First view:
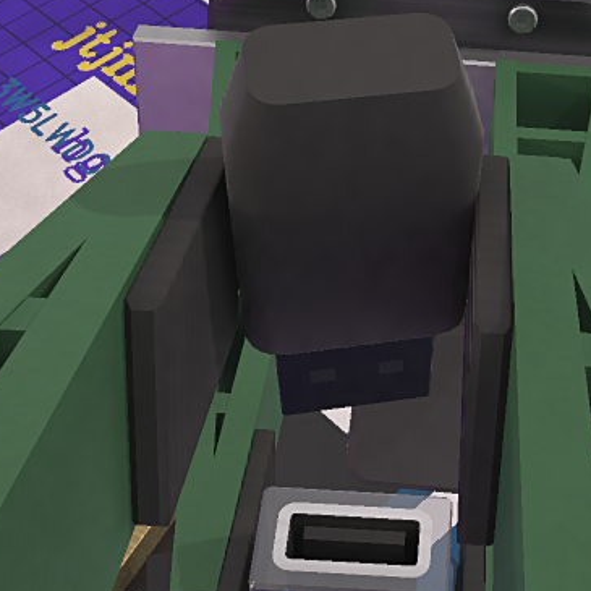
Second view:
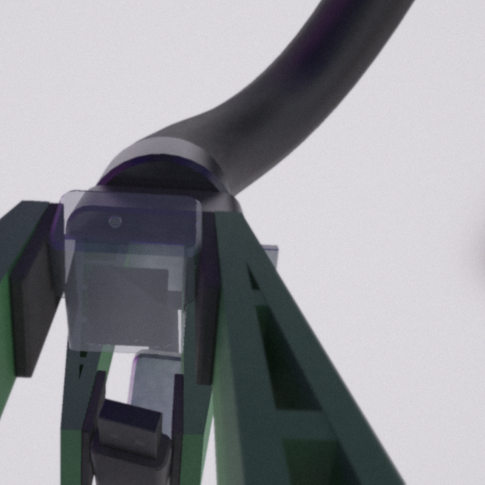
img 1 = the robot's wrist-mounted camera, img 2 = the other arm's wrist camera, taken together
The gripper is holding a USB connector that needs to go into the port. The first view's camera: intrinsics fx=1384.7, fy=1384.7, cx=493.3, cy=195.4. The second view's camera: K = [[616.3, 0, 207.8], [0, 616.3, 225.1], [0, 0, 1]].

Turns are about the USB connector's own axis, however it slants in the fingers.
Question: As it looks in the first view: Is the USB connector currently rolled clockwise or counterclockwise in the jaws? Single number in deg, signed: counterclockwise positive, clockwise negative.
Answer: 13.3
